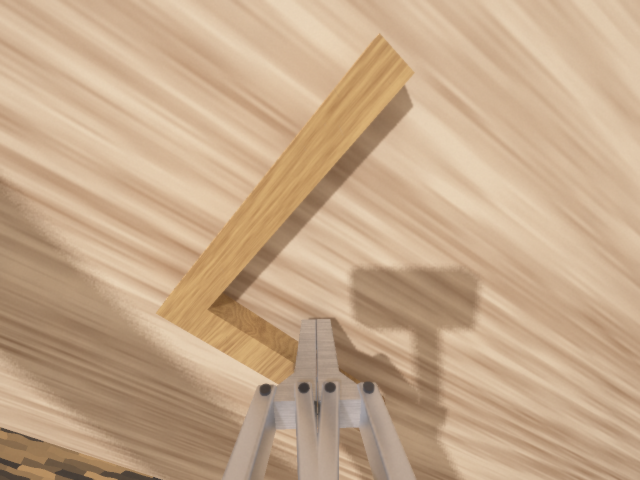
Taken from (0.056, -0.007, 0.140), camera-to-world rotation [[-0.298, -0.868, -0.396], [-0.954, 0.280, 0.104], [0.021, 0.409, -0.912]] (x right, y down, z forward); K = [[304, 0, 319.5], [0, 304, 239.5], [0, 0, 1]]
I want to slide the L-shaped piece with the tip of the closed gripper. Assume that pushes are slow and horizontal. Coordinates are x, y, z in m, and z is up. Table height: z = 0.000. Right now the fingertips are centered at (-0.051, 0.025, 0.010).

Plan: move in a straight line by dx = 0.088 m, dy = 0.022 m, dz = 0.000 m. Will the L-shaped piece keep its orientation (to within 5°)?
Yes

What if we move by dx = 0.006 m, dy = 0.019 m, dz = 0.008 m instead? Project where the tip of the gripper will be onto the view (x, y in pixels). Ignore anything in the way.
(276, 343)

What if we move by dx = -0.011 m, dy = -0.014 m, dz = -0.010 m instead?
(344, 328)

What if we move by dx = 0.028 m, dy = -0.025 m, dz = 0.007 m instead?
(349, 284)

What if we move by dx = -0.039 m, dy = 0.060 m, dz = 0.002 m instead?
(240, 407)

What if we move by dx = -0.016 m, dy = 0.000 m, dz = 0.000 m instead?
(325, 353)

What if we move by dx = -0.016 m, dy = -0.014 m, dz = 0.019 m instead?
(354, 373)
